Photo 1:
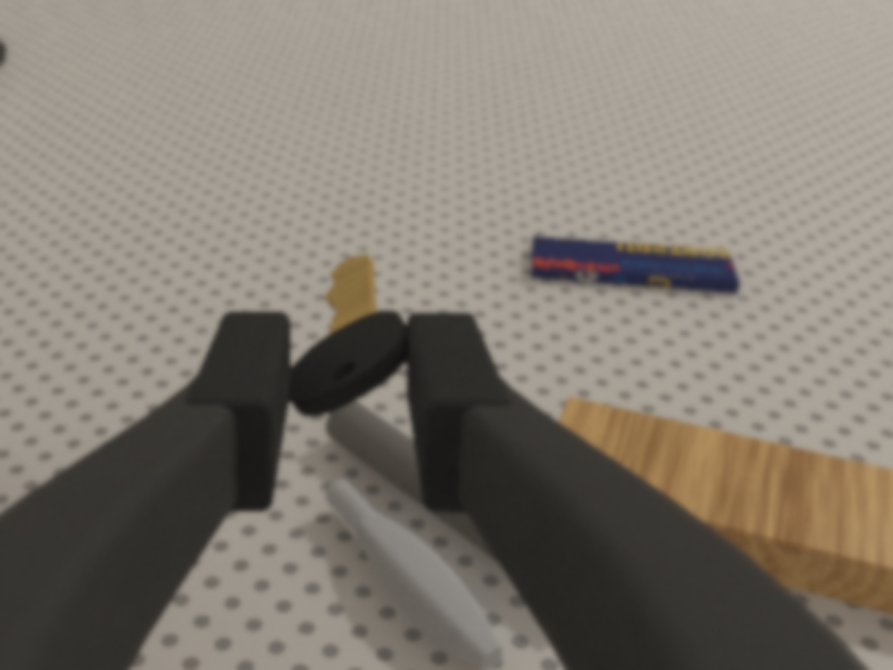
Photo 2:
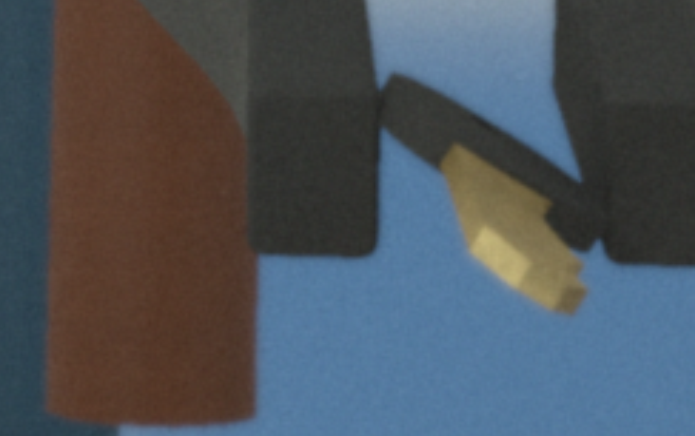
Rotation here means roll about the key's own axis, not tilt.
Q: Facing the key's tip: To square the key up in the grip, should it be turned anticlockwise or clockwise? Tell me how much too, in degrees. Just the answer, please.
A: Anticlockwise, 31 degrees
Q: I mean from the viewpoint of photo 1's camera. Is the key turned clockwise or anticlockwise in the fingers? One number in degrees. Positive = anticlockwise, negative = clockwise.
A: +31
